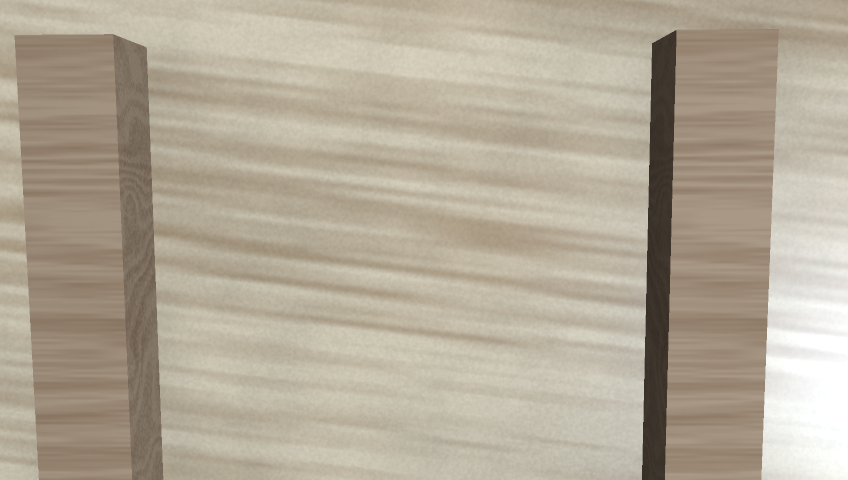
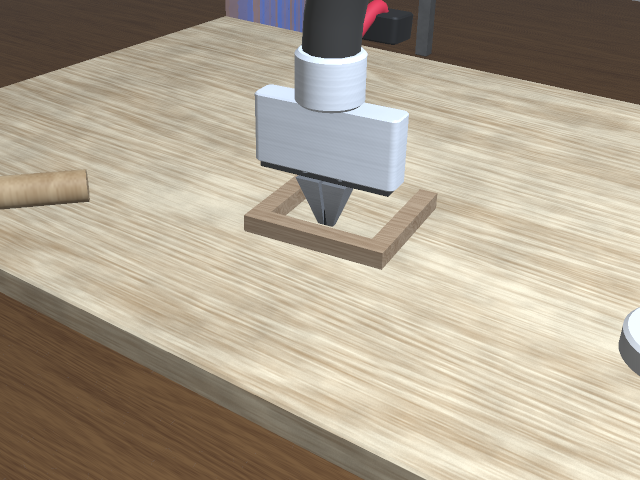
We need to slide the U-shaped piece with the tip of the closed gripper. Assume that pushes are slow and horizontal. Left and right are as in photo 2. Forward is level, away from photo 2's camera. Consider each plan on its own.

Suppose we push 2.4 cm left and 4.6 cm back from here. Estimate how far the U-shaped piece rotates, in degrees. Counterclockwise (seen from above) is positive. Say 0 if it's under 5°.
0

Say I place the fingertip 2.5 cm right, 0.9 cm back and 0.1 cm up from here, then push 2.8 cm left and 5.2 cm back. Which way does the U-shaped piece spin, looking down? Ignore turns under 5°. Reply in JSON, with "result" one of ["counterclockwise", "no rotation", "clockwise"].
{"result": "clockwise"}

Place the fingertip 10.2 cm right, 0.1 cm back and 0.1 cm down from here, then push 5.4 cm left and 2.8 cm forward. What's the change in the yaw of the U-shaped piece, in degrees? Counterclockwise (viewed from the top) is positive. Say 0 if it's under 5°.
12
